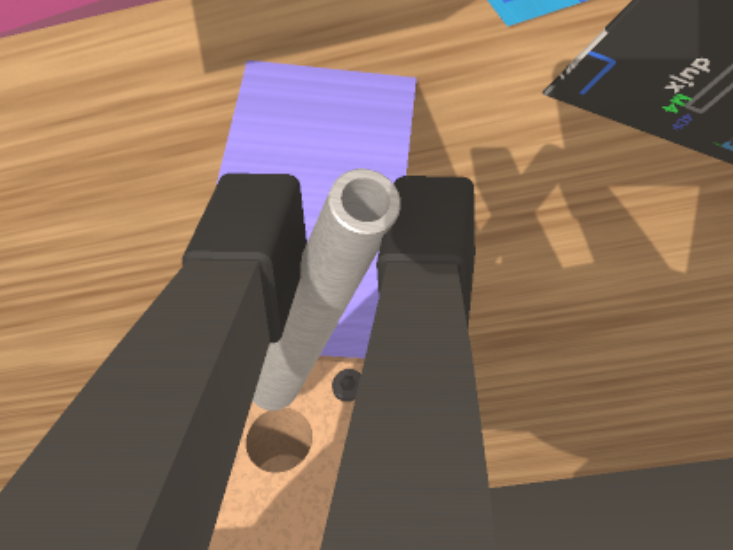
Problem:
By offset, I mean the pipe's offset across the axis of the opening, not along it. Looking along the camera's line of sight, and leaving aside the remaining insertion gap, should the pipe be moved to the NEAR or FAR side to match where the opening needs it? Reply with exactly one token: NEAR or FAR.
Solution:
NEAR
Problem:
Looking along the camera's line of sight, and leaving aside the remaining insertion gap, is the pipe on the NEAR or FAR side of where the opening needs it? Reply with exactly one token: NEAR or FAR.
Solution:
FAR
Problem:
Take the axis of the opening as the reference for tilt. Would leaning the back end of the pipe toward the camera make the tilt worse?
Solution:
Yes
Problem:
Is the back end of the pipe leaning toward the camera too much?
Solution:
Yes
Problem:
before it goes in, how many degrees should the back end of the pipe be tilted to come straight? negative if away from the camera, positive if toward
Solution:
-5°
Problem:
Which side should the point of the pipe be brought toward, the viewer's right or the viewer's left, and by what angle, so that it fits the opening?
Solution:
The viewer's right, 10°
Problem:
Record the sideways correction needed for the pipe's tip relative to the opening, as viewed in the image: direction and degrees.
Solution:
Right, 10°
